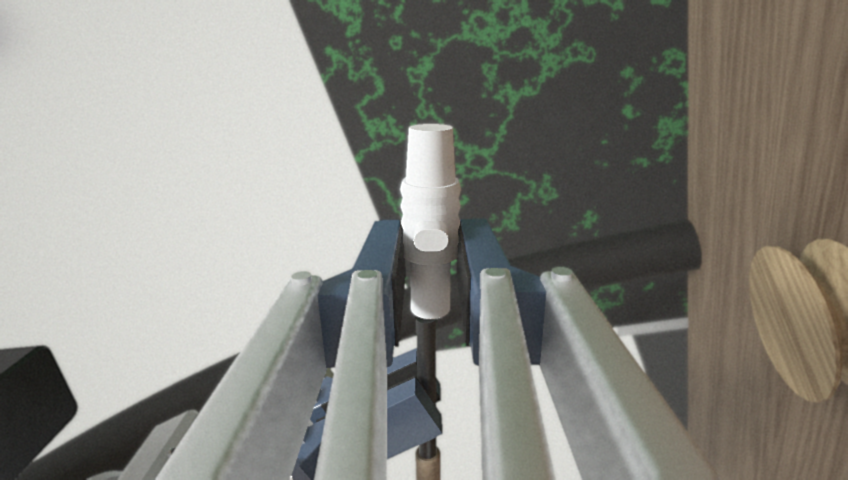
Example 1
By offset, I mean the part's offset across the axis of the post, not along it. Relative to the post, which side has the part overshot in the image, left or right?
Right
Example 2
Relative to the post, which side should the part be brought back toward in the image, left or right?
Left
